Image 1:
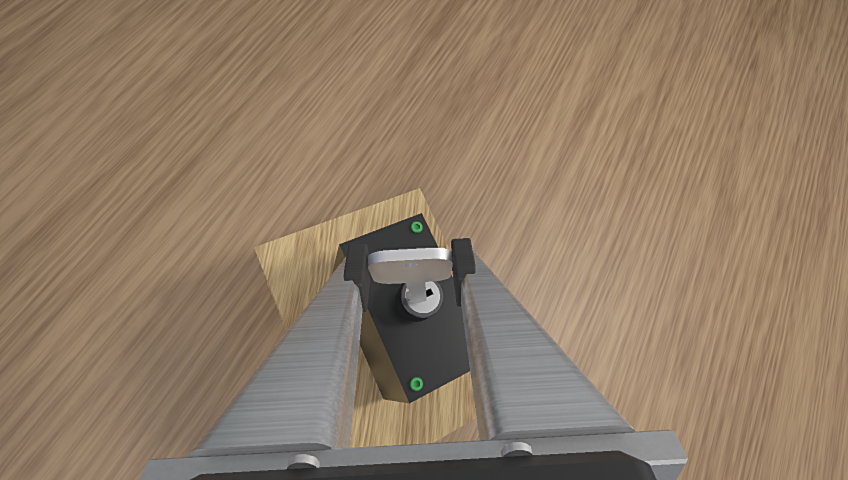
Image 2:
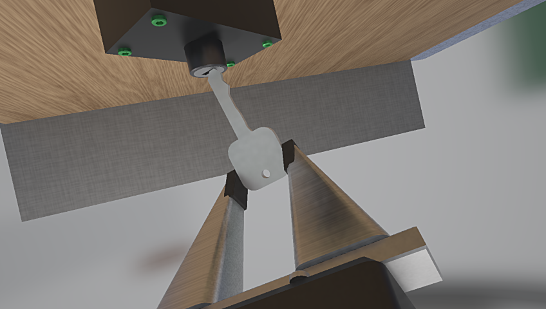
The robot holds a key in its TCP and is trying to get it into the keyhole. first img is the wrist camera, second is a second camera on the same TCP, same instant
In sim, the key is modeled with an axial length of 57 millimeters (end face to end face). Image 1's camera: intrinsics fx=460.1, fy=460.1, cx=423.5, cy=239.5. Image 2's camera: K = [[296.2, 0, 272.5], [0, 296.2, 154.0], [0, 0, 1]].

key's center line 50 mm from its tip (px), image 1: (410, 262)
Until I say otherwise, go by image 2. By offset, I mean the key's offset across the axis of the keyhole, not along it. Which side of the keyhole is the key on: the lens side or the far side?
the lens side
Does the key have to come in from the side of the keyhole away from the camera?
No
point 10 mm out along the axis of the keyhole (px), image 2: (213, 93)
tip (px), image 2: (212, 70)
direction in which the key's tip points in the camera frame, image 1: [0.02, 0.34, 0.94]
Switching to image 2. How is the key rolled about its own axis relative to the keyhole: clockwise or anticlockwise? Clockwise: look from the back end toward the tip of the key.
clockwise
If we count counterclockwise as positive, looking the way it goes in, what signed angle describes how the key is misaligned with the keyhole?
-23°
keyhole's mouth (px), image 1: (422, 295)
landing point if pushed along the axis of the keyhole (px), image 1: (415, 300)
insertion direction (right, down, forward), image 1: [-0.24, 0.30, 0.92]
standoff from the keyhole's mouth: 1 mm
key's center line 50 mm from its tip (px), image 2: (264, 168)
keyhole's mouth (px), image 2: (209, 71)
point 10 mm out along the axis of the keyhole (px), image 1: (429, 290)
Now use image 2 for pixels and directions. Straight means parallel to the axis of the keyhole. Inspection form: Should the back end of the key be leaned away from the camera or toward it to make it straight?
The back end should be leaned 4° away from the camera.
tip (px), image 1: (416, 300)
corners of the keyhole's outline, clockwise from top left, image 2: (201, 74), (212, 68), (217, 68), (205, 75)
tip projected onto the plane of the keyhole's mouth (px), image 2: (212, 69)
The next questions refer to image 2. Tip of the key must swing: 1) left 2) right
2
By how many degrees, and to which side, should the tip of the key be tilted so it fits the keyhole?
15° to the right
